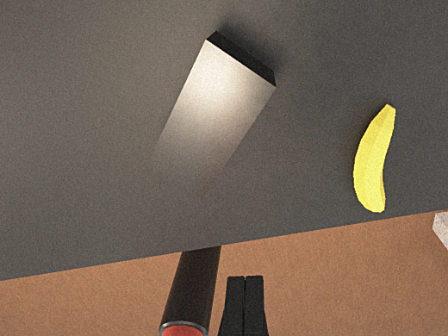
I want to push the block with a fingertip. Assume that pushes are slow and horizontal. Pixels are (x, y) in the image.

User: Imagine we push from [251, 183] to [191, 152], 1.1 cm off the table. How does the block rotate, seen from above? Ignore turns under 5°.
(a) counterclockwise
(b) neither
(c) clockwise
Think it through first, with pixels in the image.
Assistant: In the image, it goes mostly left.
The center of mass is at [208, 121]. Projected to the push's height, it's at [211, 114].
The push's line passes below the center of mass.
Pushing left, below the center of mass, turns it clockwise.
Answer: c
